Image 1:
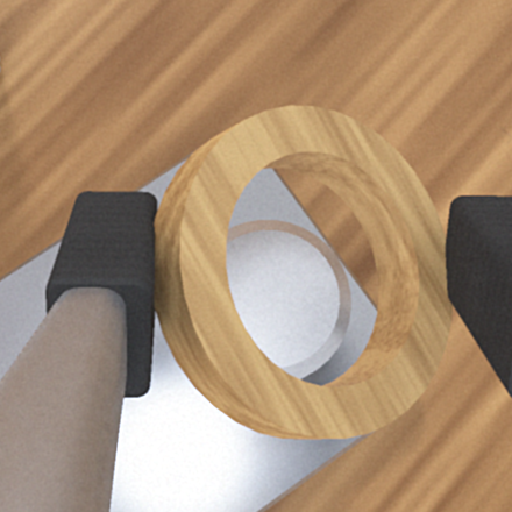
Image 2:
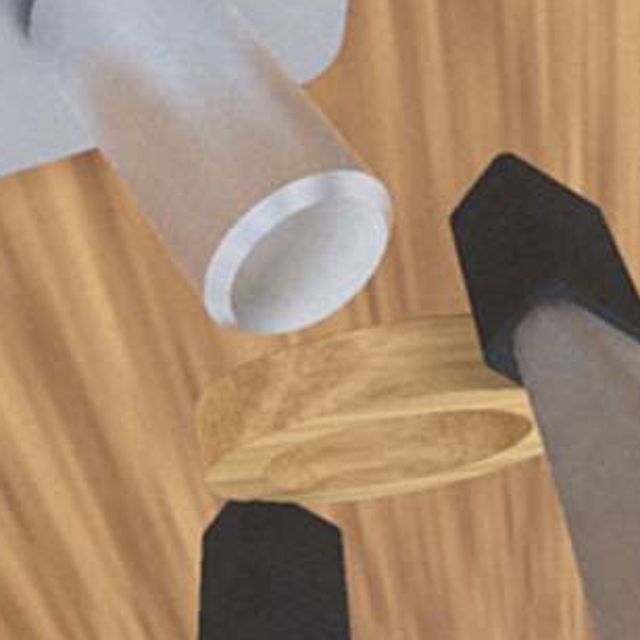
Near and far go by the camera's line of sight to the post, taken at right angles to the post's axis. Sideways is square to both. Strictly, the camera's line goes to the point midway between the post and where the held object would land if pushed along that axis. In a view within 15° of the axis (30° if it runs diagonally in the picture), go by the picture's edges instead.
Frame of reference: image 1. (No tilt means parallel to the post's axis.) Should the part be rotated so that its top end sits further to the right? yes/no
no

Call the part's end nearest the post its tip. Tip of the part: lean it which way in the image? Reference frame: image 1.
Right

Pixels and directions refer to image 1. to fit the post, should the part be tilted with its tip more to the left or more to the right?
right

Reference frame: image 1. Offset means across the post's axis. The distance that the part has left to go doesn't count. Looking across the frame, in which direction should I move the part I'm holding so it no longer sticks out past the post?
To the left.
